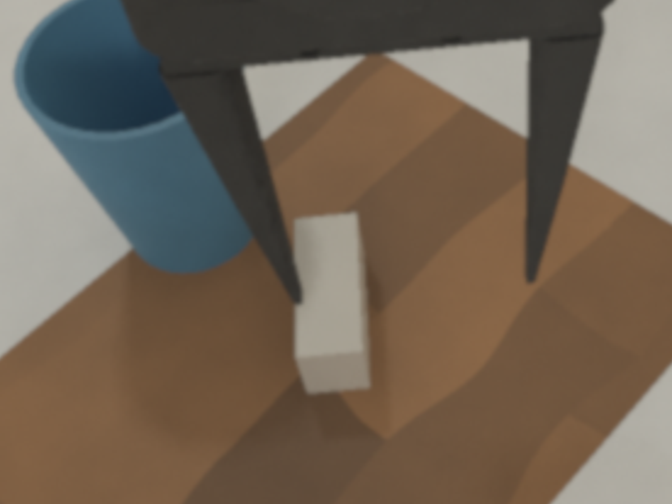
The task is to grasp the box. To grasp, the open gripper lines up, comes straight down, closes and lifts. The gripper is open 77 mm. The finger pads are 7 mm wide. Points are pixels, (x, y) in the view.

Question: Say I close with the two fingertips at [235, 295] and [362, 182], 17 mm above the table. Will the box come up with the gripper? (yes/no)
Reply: no
